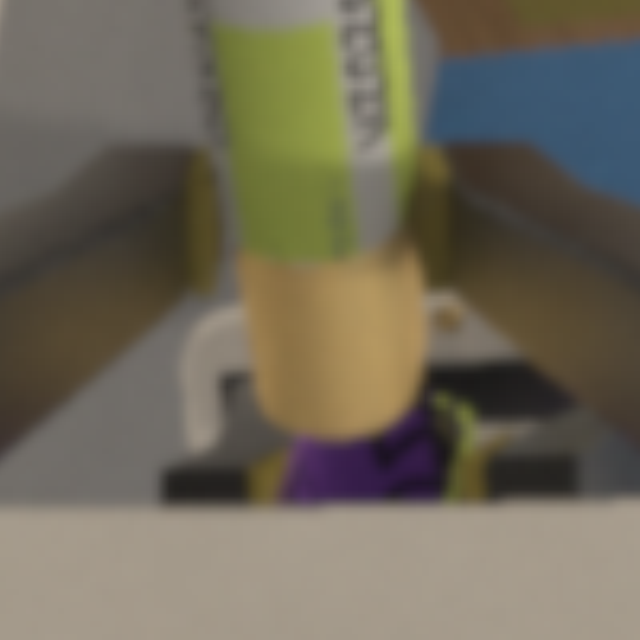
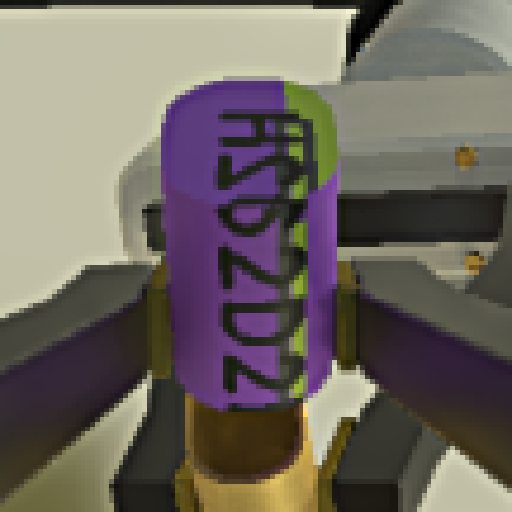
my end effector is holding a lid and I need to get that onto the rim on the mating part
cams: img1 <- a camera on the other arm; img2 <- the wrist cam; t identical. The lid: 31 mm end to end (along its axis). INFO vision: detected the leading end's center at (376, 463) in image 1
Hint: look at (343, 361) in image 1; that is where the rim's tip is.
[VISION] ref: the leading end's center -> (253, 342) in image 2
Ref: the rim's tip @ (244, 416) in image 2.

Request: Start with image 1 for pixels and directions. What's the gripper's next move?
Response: Tilt the lid's tail end 5° left and 9° away from the camera, pivoting on its leading end. Shift the lid 2.1 mm left and 3.1 mm away from the camera. Then guide it straight on.
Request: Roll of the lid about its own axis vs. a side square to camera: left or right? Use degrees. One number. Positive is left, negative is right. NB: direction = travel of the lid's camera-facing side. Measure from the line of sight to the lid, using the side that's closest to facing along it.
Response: 17
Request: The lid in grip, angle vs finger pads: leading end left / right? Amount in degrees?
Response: Hard to tell from this view: somewhere between 17° left and 14° right. A closer look or another angle would help.
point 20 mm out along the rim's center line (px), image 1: (360, 500)
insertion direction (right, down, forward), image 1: [-0.10, -0.81, -0.57]
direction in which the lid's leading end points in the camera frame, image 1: [-0.19, -0.88, -0.44]
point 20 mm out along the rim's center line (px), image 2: (221, 316)
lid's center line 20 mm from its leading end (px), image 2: (250, 214)
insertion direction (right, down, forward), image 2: [0.13, 0.70, 0.70]
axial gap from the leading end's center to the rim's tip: 11.7 mm
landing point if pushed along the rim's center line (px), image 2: (265, 399)
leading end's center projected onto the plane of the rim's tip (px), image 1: (367, 380)
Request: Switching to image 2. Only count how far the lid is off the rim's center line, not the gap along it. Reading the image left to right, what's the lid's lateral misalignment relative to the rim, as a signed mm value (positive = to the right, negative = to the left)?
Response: +3.1 mm
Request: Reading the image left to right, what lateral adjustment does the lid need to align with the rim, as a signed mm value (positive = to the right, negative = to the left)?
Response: -3.1 mm
